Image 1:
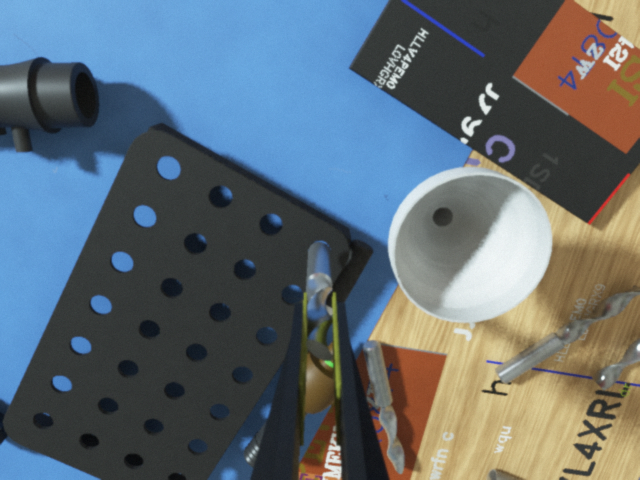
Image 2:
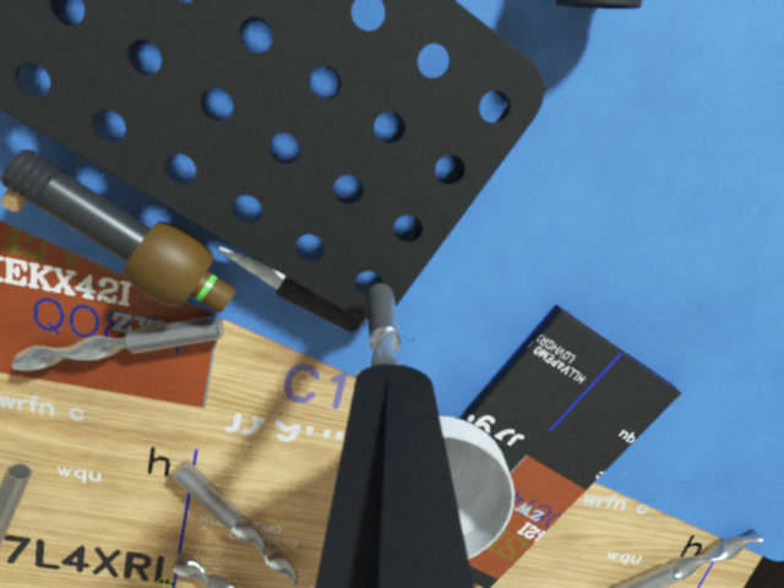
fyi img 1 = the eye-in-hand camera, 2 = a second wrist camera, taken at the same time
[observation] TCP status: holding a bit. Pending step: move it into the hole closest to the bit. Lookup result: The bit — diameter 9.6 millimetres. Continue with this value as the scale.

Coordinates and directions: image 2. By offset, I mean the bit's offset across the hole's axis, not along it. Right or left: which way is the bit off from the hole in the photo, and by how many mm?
Right, 3.6 mm
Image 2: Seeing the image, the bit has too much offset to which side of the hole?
The right
